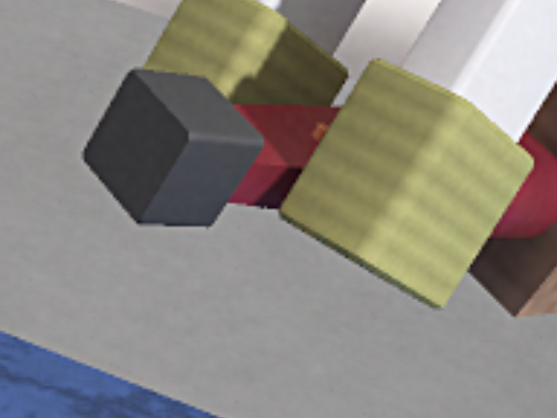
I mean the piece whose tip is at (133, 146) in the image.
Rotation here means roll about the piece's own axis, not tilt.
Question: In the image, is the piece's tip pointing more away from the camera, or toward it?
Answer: toward
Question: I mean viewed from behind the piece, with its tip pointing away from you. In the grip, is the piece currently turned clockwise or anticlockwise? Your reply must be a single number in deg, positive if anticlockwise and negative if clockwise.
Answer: 15
